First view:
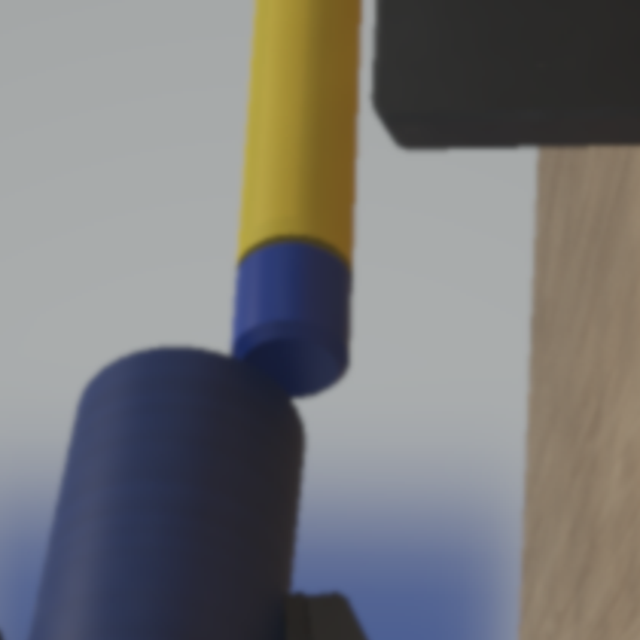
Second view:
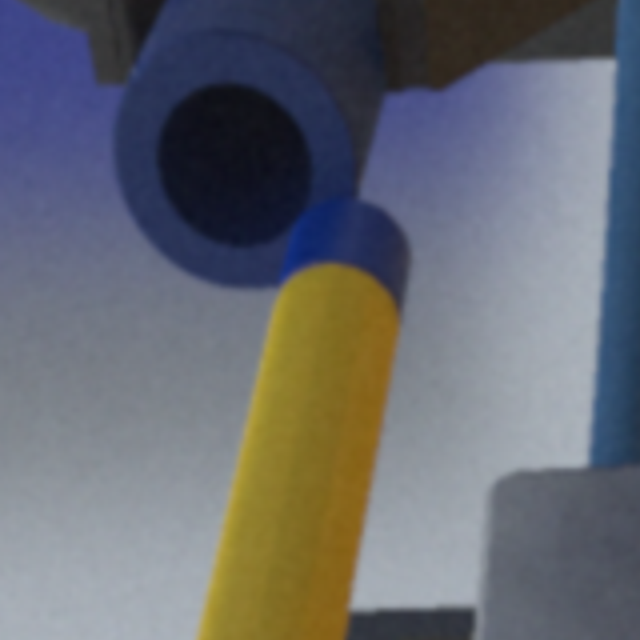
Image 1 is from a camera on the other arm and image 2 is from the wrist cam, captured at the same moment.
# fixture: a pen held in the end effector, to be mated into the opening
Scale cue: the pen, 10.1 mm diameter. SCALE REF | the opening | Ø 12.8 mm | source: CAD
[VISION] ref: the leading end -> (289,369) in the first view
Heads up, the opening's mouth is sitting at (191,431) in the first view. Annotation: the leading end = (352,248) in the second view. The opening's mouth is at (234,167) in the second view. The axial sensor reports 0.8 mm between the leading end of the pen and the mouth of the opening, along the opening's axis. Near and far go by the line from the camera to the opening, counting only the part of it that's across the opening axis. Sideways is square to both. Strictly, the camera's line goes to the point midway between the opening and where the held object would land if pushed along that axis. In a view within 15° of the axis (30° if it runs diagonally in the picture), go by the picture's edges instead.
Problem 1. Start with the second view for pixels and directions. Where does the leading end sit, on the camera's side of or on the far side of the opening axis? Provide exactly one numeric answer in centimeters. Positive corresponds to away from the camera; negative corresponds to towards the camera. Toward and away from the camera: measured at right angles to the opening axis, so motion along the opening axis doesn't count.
+0.21
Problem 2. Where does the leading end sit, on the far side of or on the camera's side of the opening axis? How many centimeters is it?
far side, 0.21 cm
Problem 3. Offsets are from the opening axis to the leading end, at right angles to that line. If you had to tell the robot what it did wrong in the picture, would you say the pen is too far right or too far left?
I'd say it's too far right.
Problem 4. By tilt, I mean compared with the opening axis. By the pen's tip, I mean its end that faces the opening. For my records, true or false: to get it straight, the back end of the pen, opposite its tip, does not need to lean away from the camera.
True
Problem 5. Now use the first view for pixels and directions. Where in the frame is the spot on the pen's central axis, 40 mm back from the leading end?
(307,19)
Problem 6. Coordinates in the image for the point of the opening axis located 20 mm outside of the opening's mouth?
(215,277)
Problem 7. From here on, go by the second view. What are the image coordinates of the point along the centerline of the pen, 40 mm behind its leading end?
(282,585)
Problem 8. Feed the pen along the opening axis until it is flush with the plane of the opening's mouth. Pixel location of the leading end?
(353,244)
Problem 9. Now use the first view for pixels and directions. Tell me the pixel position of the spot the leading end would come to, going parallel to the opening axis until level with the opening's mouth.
(288,376)
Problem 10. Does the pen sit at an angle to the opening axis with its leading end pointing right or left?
right
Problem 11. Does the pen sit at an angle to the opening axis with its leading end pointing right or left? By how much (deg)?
right, 3°
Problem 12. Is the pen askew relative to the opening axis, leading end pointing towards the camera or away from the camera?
away
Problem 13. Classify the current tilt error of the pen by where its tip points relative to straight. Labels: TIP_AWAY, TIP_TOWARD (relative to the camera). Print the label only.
TIP_AWAY
